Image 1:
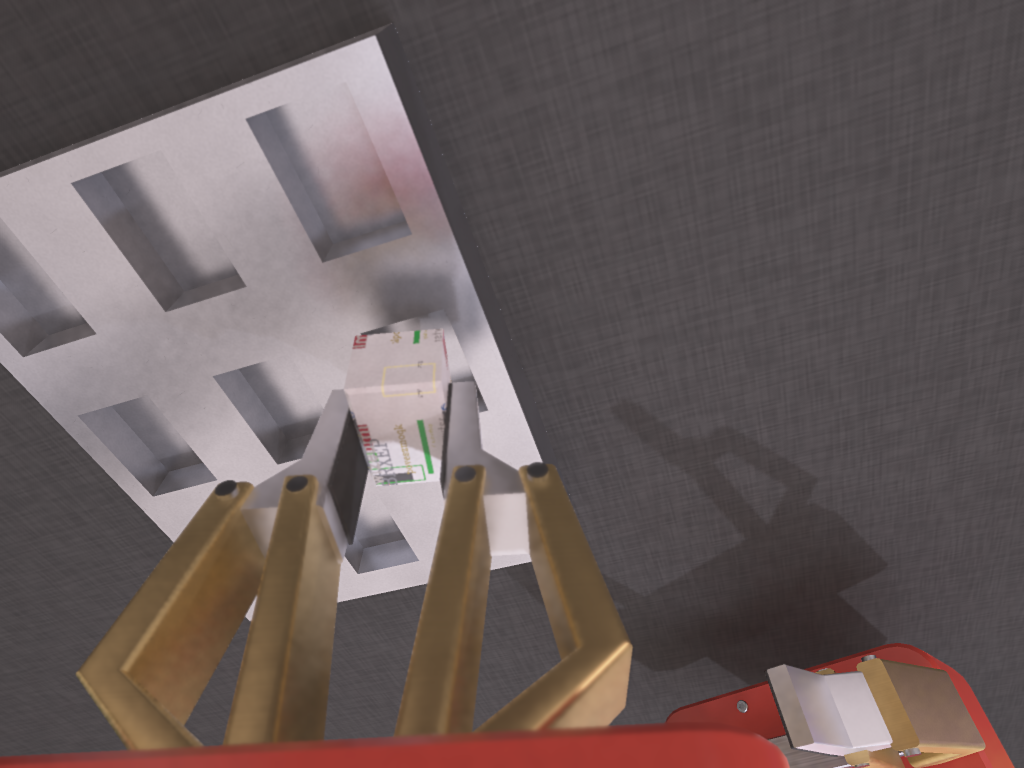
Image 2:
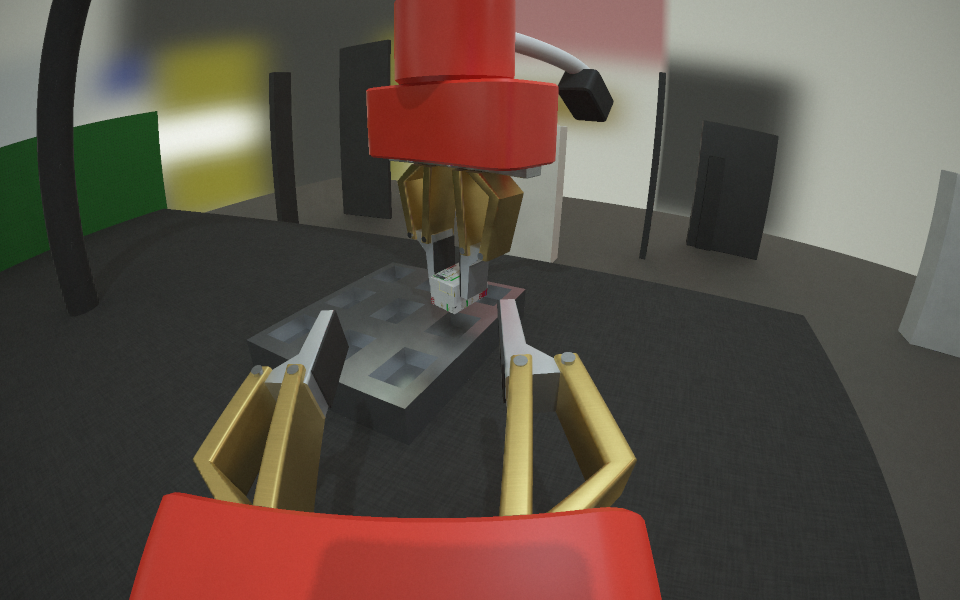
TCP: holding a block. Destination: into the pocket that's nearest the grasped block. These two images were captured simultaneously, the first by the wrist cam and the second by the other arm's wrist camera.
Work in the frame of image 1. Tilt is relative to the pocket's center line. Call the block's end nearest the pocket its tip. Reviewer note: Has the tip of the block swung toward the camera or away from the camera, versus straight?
The tip has swung 4° toward the camera.
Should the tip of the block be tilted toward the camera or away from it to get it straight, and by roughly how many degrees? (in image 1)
Away from the camera, 4°
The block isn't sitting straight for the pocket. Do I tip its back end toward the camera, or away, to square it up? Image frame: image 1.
Toward
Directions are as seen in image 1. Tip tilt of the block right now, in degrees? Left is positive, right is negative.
+4°
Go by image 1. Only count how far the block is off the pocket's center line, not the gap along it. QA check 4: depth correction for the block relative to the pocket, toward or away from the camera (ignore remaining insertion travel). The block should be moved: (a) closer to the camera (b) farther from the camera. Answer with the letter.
b
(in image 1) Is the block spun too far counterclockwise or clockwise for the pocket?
Clockwise
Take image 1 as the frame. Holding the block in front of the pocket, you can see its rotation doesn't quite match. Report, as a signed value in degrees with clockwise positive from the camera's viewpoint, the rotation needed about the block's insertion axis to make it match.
-14 degrees
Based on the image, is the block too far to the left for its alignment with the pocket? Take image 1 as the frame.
Yes
